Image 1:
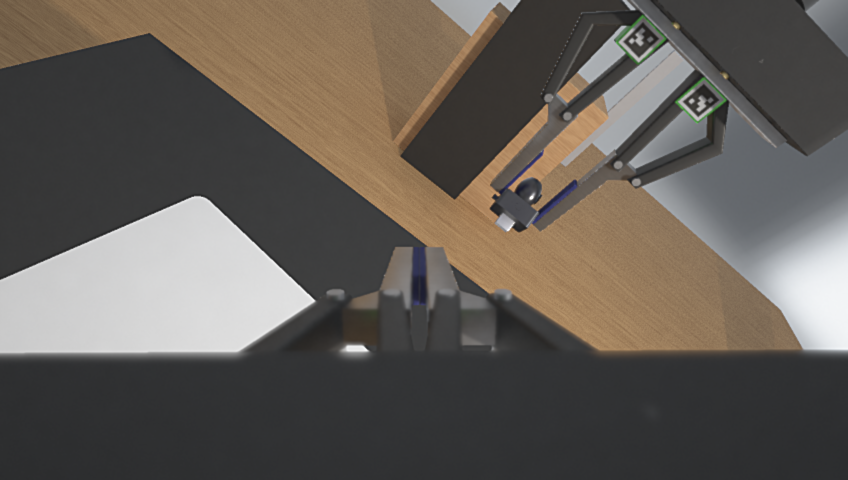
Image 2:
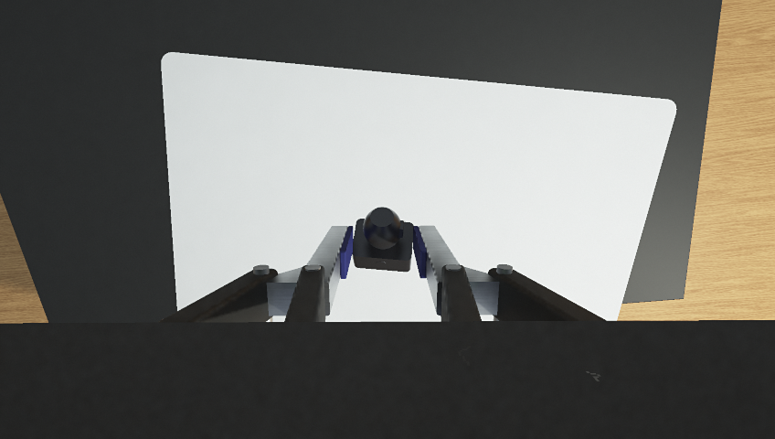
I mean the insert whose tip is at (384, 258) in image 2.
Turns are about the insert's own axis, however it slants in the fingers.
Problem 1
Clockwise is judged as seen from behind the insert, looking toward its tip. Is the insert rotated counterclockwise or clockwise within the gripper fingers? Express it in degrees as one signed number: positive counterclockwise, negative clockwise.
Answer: -6.0
